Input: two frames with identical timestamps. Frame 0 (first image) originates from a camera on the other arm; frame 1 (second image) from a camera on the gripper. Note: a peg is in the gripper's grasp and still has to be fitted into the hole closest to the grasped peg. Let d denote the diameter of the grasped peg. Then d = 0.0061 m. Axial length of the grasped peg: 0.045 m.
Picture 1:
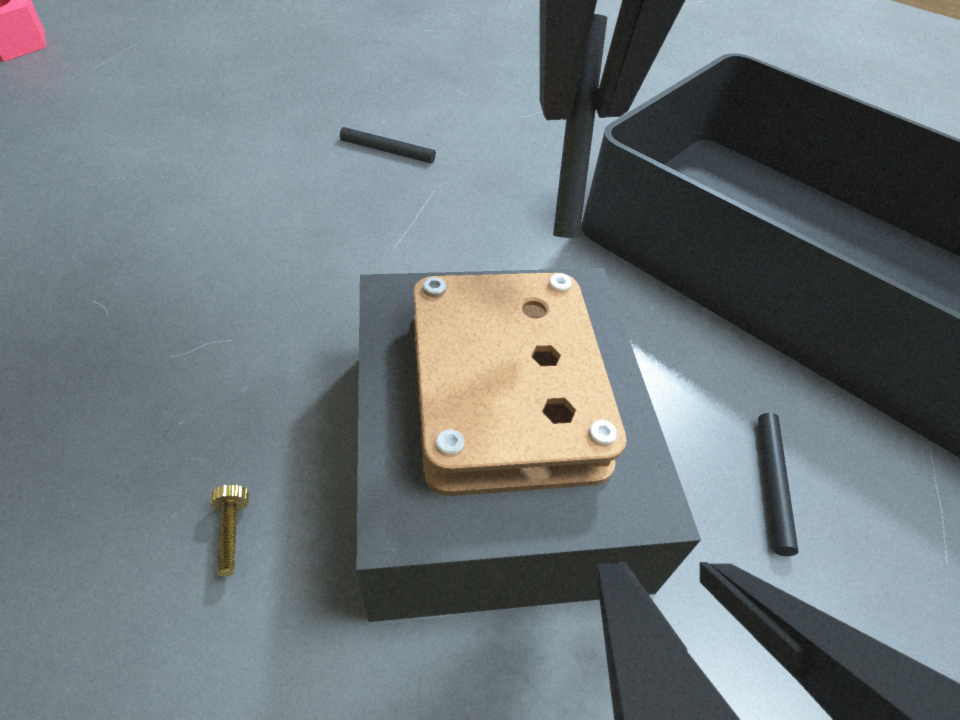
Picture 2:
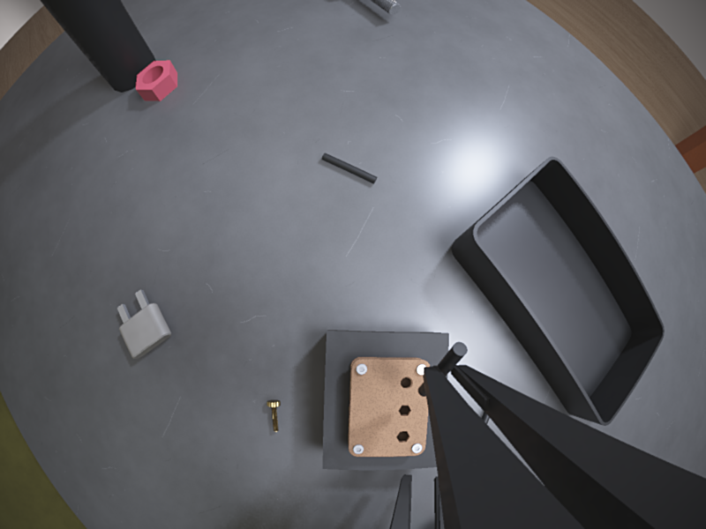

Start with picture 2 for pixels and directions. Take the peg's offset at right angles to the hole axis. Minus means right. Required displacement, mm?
4.1 mm
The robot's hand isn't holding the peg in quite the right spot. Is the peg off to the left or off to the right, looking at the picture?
It's off to the right.
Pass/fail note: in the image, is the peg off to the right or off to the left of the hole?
Off to the right
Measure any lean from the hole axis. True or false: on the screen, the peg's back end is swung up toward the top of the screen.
True
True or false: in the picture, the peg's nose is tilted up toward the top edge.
False
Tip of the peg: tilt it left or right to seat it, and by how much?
Right by 6°
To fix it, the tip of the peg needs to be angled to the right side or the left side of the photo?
It needs to be angled to the right side.
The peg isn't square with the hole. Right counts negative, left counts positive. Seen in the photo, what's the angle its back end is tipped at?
-6°
